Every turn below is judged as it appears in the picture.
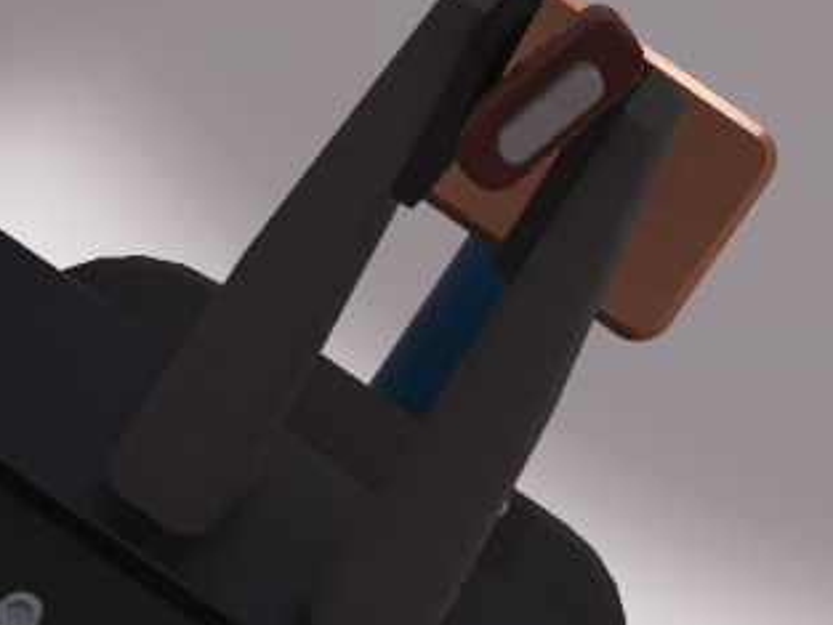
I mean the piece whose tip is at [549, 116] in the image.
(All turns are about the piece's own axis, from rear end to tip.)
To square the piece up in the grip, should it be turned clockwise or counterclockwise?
Counterclockwise
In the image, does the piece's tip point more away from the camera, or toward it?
Toward
